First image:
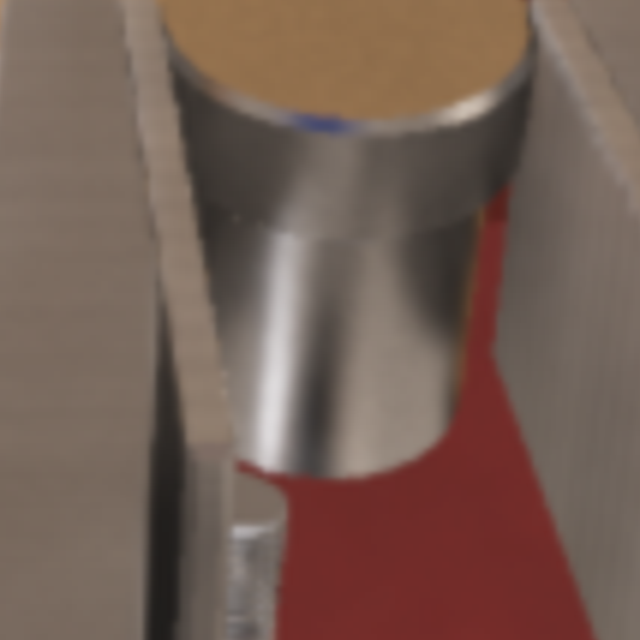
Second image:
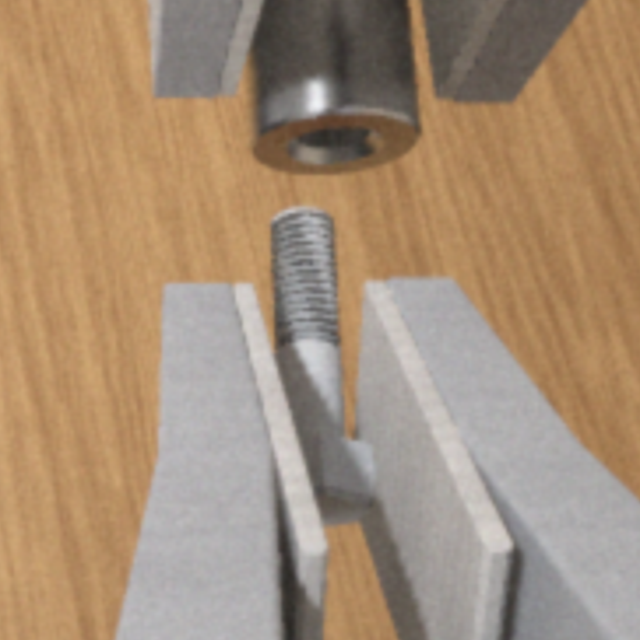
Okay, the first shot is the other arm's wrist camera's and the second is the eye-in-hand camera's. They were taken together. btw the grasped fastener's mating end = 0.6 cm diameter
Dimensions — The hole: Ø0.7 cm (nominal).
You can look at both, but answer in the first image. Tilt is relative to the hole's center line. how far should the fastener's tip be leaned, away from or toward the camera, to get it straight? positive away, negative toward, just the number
-10°

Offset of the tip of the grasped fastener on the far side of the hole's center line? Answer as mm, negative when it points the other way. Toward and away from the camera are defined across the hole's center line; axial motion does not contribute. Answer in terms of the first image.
-1.7
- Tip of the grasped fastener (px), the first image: (236, 499)
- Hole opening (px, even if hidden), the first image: (312, 379)
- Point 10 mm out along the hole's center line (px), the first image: (300, 509)
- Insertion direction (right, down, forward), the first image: [-0.01, -0.84, -0.55]
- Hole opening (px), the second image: (334, 145)
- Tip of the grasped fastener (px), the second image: (301, 221)
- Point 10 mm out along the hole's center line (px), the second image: (341, 245)
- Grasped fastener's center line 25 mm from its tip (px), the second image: (313, 475)
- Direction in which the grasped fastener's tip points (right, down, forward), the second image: [0.04, -0.90, 0.43]
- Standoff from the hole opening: 8.1 mm
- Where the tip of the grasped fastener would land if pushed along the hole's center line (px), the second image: (296, 141)
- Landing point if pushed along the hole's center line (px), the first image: (244, 393)

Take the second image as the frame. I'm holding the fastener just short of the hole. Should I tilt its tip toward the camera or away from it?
Toward the camera.

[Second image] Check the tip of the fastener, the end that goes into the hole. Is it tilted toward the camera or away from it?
Away from it

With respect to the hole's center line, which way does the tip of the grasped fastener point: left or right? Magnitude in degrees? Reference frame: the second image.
Right, 1°
